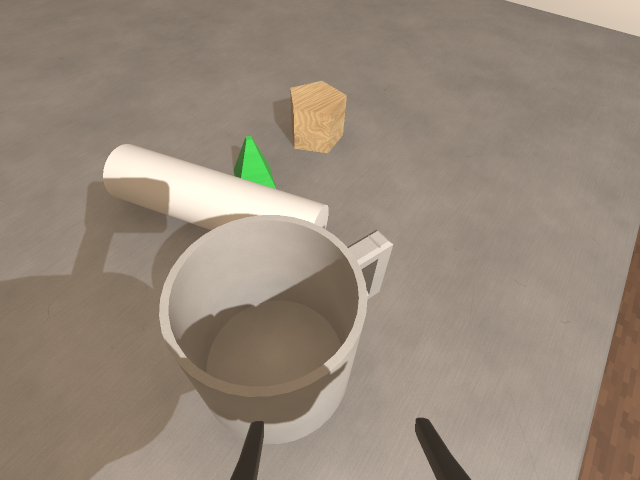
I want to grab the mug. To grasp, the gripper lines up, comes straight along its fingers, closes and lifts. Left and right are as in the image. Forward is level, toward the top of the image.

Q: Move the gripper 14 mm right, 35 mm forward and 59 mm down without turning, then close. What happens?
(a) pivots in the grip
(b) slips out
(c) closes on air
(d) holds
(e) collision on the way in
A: e

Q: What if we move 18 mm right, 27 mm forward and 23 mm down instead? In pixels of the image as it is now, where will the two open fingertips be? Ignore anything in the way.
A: (325, 363) and (439, 361)

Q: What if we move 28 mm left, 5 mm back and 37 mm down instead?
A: (188, 470) and (312, 467)
